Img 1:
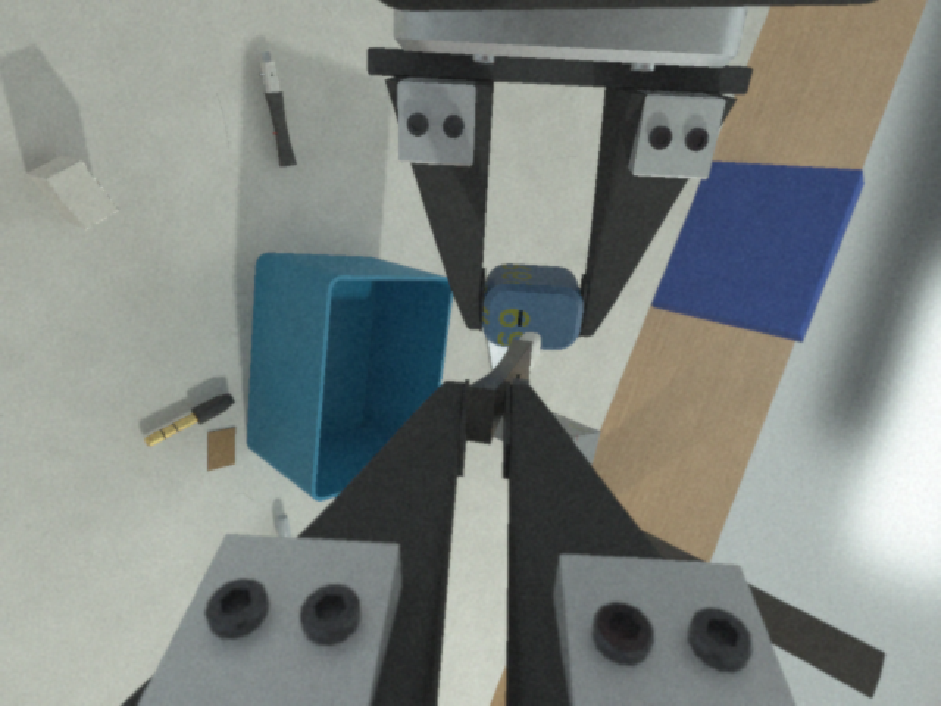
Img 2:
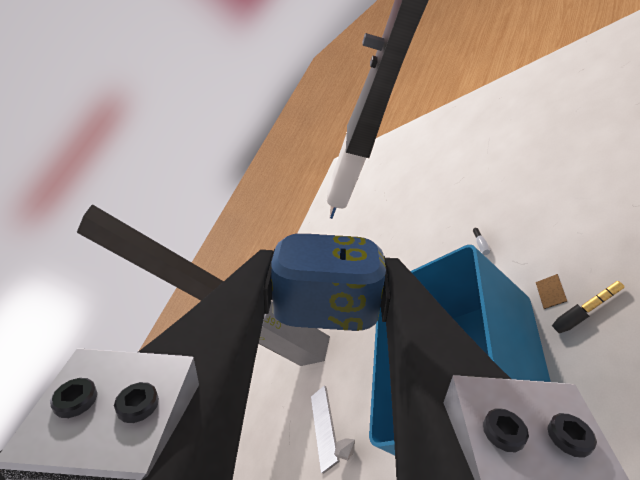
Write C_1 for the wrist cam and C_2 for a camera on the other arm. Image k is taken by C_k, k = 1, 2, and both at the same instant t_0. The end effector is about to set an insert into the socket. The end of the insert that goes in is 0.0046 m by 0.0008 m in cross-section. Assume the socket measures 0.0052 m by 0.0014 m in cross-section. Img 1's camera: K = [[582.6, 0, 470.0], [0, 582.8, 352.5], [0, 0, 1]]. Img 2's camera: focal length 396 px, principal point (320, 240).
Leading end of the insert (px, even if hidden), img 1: (533, 342)
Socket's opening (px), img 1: (520, 318)
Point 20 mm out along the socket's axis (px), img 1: (521, 354)
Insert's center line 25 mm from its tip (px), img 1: (517, 364)
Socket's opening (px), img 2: (343, 253)
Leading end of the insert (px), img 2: (331, 212)
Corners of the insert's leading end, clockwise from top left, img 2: (330, 205), (333, 206), (332, 219), (329, 218)
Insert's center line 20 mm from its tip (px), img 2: (357, 143)
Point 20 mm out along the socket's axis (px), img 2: (349, 178)
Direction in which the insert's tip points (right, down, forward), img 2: [-0.24, 0.64, 0.73]
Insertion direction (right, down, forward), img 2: [-0.04, 0.86, 0.51]
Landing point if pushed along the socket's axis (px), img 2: (329, 249)
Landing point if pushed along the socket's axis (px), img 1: (532, 324)
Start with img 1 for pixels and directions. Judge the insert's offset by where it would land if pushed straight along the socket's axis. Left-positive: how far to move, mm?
3 mm
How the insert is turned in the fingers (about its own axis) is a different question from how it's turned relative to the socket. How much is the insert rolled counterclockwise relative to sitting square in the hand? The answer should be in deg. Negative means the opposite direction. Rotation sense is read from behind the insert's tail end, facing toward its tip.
-2
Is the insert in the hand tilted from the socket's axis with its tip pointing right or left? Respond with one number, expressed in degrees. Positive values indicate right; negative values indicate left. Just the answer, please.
10
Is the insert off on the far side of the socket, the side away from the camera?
Yes
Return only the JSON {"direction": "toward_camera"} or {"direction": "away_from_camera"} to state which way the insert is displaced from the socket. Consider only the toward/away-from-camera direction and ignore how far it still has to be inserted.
{"direction": "away_from_camera"}
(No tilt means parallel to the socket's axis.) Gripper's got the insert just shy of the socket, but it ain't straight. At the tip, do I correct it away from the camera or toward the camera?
Toward
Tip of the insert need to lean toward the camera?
Yes
